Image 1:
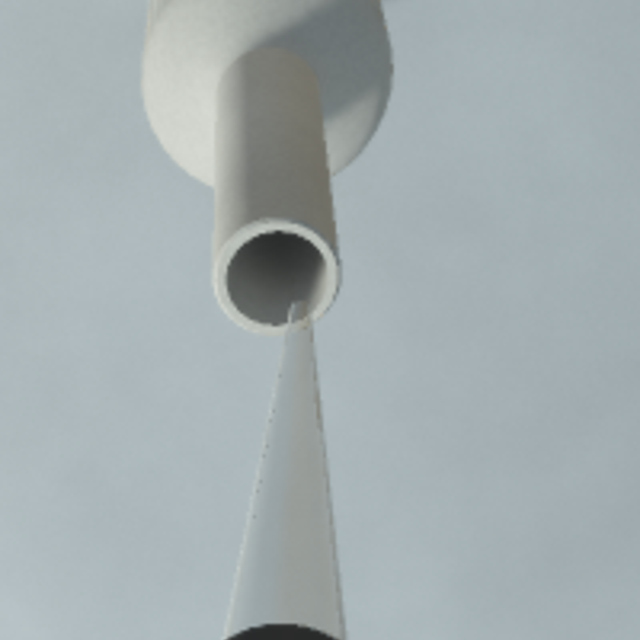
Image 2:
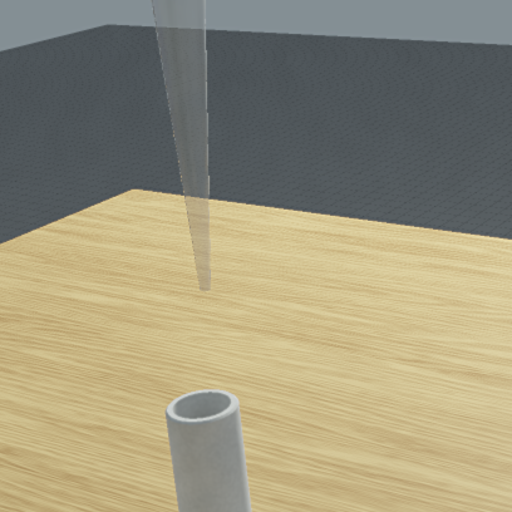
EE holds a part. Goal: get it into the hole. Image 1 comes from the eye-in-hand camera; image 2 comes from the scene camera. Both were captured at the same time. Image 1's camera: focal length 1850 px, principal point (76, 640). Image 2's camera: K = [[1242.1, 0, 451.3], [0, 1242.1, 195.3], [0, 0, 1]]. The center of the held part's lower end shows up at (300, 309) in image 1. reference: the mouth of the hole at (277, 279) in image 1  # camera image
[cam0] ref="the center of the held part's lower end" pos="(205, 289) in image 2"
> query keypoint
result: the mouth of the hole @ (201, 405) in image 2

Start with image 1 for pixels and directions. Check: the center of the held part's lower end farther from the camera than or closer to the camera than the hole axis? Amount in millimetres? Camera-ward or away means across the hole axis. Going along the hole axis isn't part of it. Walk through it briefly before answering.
Image 1: leading end at (300, 309), hole at (277, 279)
Image 2: leading end at (205, 289), hole at (201, 405)
Let g be the gap along the axis, d the offset away from image 1's camera, and s the offset to the right in image 1
s ≈ 2.1 mm
In image 1 it looks 2.9 mm out along the axis: 0.41 g + 0.91 d - 0.01 s = 2.9
In image 2 it looks 19.6 mm out along the axis: 0.9 g + 0.36 d - 0.25 s = 19.6
Solving: g = 25.7 mm, d = -8.4 mm
Answer: closer, 8.4 mm

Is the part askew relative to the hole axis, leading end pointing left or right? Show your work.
Leading end at (300, 309)
30 mm back along its center line: (292, 486)
If it were straight, that would be at (312, 474)
The difference has a component of 21.1 px left
At about 12.79 px/mm, that's 21.1 / 12.79 = 1.6 mm
Its rear end leans asin(1.6 / 30) = 3° that way, so its leading end points right
Answer: right

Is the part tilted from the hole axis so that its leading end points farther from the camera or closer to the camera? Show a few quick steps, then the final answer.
If it were straight, the part would be seen about 25° from end-on
It's seen about 27° from end-on
Its rear end leans 27 - 25 = 2° farther from the camera, so its leading end points closer to the camera
Answer: closer
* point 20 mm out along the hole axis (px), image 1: (281, 365)
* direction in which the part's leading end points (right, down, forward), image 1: [0.12, -0.61, 0.79]
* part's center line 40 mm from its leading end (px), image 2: (184, 61)
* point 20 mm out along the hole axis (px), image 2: (189, 305)
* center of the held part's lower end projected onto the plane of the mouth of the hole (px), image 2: (221, 422)
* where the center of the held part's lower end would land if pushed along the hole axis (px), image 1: (292, 201)
